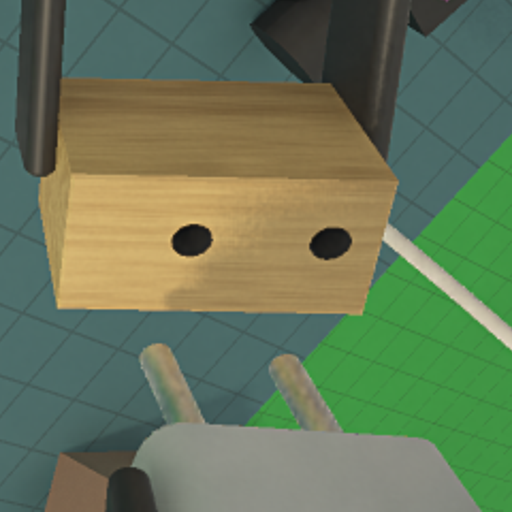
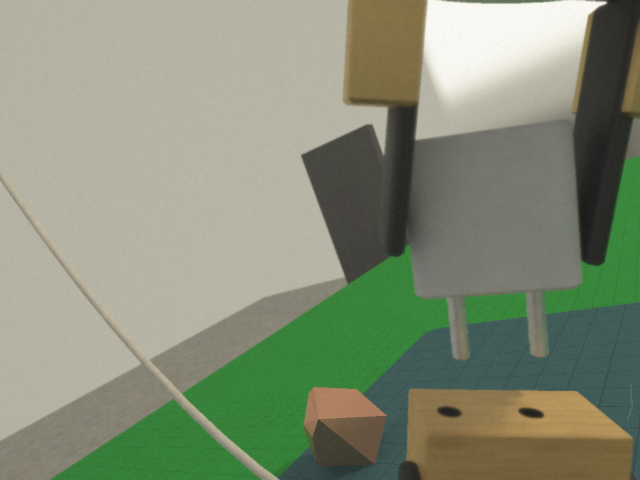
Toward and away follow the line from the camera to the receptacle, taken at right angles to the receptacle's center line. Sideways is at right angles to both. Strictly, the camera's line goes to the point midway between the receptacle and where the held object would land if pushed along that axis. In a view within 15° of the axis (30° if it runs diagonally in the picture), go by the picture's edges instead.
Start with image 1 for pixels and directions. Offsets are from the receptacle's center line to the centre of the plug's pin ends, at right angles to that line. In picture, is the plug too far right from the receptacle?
No
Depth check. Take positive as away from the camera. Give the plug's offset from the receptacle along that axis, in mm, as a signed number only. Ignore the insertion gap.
+8.7
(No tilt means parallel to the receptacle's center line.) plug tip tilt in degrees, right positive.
-7
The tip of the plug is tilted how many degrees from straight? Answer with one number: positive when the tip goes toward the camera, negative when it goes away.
+3°
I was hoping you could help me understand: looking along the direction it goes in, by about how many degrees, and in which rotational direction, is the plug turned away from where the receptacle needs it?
12° clockwise
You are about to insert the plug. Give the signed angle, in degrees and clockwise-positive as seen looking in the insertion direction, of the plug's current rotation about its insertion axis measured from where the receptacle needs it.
+12°
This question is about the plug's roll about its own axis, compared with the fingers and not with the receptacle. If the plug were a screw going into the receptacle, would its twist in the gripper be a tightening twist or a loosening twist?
It would be a tightening twist of 12 degrees.
